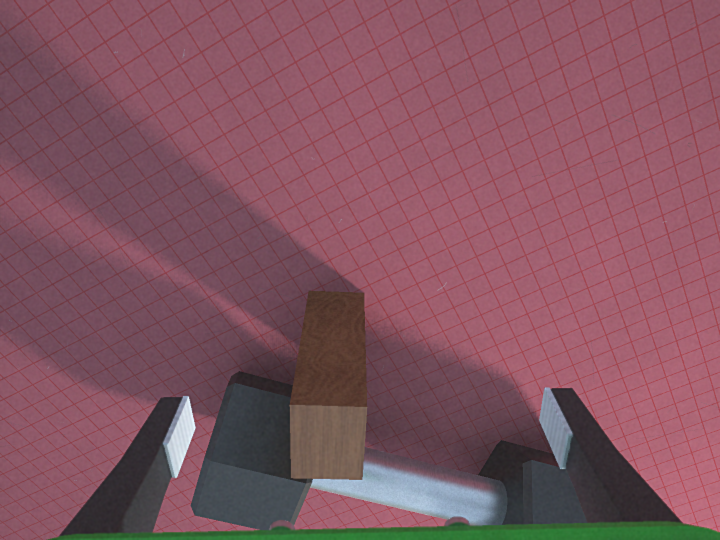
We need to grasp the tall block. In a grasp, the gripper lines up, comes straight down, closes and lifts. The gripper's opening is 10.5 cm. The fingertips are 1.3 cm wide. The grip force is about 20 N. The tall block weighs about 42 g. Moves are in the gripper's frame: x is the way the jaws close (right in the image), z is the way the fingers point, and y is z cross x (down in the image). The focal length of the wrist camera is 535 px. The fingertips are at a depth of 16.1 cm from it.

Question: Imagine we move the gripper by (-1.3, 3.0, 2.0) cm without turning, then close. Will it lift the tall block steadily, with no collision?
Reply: Yes.
